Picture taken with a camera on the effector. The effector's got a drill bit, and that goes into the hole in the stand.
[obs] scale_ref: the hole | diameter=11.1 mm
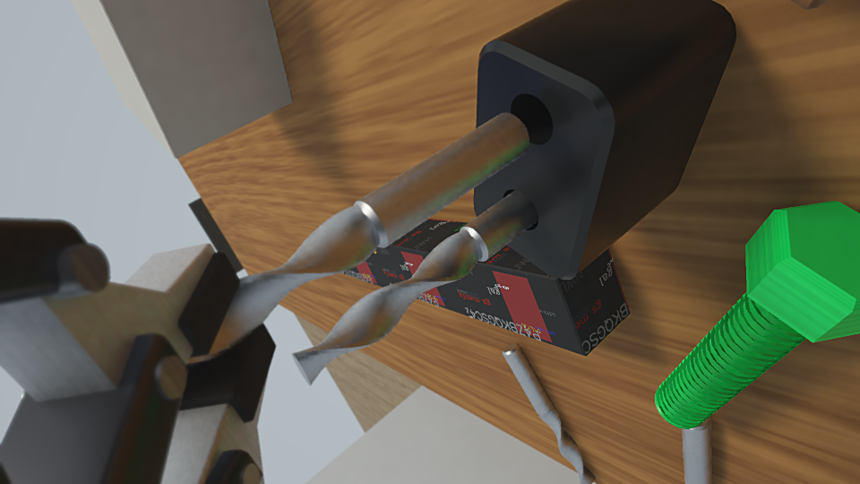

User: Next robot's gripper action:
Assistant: It's lined up and straight, so push it straight in.
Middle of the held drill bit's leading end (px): (514, 132)
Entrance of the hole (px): (531, 119)
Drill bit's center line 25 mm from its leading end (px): (419, 193)
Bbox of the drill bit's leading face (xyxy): [501, 115, 529, 149]
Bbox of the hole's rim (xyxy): [510, 93, 553, 144]
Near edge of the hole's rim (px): (547, 109)
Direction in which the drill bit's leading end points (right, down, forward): [0.74, -0.52, 0.42]
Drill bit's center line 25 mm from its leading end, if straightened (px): (419, 193)
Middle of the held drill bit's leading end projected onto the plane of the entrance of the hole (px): (534, 120)
